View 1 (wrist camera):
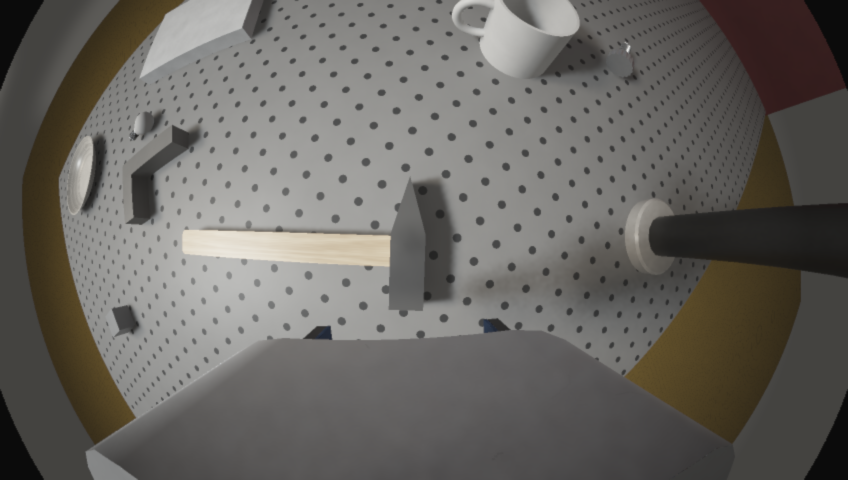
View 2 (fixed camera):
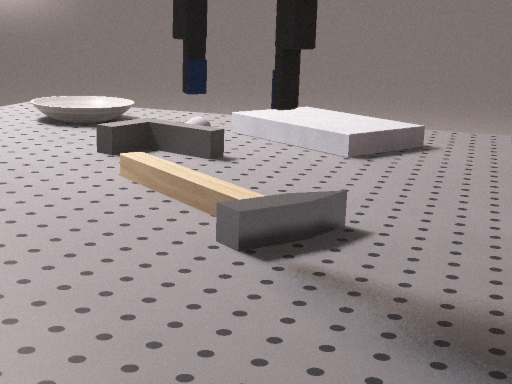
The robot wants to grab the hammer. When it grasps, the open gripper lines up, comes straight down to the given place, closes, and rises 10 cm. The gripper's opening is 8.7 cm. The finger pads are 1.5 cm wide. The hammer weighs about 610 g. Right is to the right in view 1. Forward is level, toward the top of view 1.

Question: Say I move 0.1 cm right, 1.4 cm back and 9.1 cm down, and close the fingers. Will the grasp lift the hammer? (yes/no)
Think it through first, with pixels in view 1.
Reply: Open fingertips: [361, 319] and [458, 314]
Their height above the table: 1.0 cm
Way in: clear.
Between the pads: nothing. They close 0.3 cm to the side of it.
Answer: no

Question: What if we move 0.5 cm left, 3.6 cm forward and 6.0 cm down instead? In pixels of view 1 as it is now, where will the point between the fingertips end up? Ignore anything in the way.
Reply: [402, 264]

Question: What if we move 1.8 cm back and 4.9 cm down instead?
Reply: [408, 337]

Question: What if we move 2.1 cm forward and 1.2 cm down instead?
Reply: [407, 297]

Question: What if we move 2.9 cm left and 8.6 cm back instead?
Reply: [367, 449]
